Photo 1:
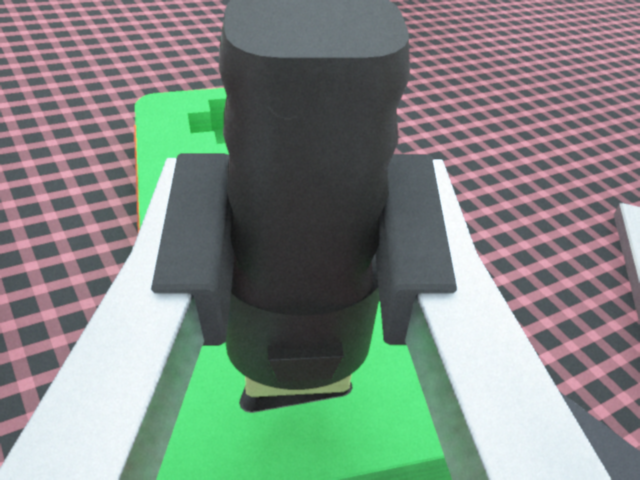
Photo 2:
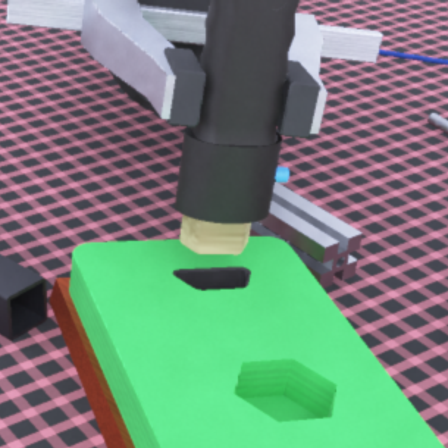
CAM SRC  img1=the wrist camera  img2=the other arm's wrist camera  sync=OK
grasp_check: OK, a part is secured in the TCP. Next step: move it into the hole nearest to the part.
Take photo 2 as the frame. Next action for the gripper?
Swing the part's tail end 2 degrees to the right and 4 degrees nearer to the camera, pivoting on its tip. Twist it 8 degrees anticlockwise, as seen from its tail end. Shift the part 1.5 mm to the right and 3.9 mm nearer to the camera. Then push it straight in.
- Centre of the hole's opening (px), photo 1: [293, 380]
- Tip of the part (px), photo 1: [296, 376]
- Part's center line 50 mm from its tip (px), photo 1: [307, 183]
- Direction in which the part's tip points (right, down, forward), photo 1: [-0.06, 0.68, 0.73]
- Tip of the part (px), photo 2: [216, 248]
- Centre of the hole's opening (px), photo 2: [215, 278]
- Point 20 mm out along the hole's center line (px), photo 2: [228, 214]
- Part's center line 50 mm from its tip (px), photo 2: [243, 68]
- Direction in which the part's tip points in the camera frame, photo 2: [-0.08, 0.83, 0.55]
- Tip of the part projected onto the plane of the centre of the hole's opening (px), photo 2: [211, 270]
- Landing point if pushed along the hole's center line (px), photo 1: [296, 398]
